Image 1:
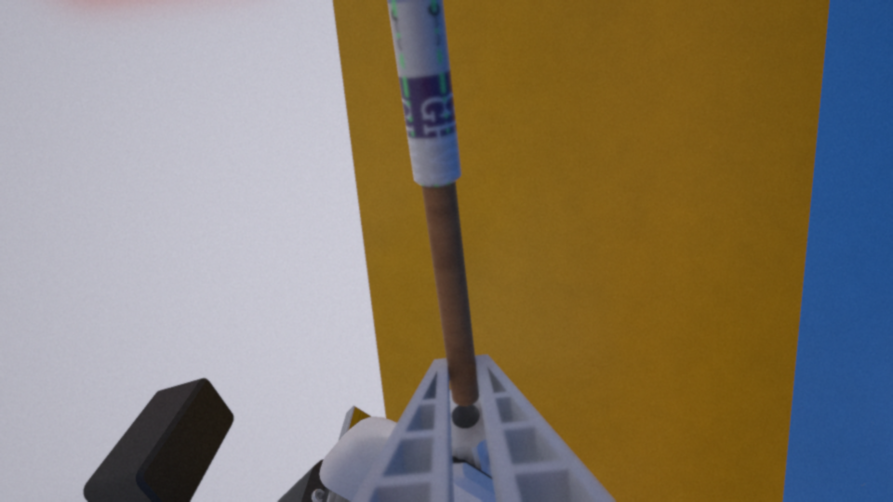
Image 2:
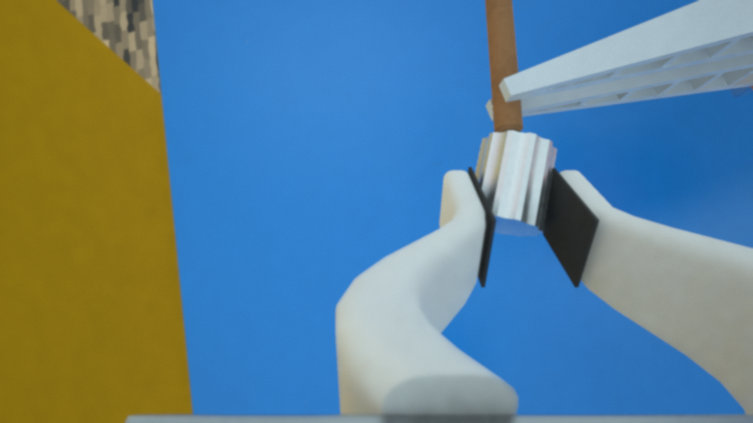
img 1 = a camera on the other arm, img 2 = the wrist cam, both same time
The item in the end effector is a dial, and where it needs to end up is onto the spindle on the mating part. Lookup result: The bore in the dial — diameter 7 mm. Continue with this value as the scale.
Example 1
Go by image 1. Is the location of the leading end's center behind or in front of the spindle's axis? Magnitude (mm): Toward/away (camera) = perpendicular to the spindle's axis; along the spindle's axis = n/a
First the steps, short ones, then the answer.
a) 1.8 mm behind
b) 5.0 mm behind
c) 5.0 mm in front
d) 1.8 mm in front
Image 1: leading end at (465, 415), spindle at (465, 398)
Image 2: leading end at (518, 146), spindle at (508, 133)
Let g be the gap along the axis, d the offset away from image 1's camera, and s the offset to the right in image 1
s ≈ -0.6 mm
In image 1 it looks 3.9 mm out along the axis: 0.74 g - 0.67 d = 3.9
In image 2 it looks 1.9 mm across the axis (right is positive): -0.91 d - 0.41 s = 1.9
Solving: g = 3.6 mm, d = -1.8 mm
=> d
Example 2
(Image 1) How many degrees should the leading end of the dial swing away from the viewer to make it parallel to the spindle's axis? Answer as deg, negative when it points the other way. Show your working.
Leading end at (465, 415)
10 mm back along its center line: (470, 436)
If it were straight, that would be at (469, 445)
The difference has a component of 7.2 px away from the viewer
At about 3.02 px/mm, that's 7.2 / 3.02 = 2.4 mm
Its rear end leans asin(2.4 / 10) = 14° that way, so its leading end points toward the viewer
=> 14
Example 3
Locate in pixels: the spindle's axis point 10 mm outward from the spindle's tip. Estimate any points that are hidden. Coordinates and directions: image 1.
(469, 428)
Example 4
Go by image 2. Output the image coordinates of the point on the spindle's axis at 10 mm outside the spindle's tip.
(511, 172)
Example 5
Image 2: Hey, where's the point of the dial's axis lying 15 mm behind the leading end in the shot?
(506, 206)
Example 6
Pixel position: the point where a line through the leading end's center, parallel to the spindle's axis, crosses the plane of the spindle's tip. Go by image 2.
(517, 132)
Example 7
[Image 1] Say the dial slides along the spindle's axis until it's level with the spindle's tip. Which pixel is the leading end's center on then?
(464, 404)
